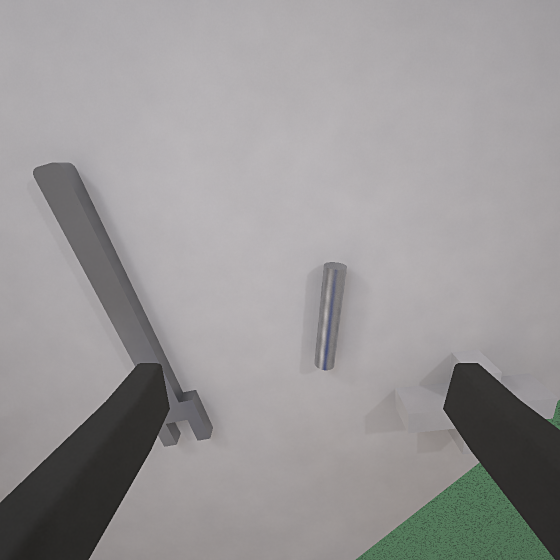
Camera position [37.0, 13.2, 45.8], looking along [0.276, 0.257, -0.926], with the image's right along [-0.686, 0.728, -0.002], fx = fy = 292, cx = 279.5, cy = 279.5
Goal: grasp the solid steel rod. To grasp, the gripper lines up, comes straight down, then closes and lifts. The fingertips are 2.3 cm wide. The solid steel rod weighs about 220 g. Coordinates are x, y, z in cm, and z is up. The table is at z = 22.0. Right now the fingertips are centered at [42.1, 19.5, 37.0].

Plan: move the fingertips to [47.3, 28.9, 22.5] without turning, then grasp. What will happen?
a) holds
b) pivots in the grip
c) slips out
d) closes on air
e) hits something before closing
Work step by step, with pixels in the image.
Open fingertips: [270, 363] and [381, 363]
Their height above the table: 0.5 cm
Way in: clear.
The fingers overlap it by 1.4 cm from their tips.
Width at the pads: 1.8 cm
Once gripped, the pads press on it head-on.
Weight: about 220 g
Center of mass: [329, 318], 4.7 cm horizontally from the middle of where it's gripped
The pads can hold that.
Answer: a

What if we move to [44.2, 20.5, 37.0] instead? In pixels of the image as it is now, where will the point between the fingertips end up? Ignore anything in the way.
[289, 431]

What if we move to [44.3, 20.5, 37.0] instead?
[286, 431]

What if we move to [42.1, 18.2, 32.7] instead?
[282, 314]

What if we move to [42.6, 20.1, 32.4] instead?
[302, 337]
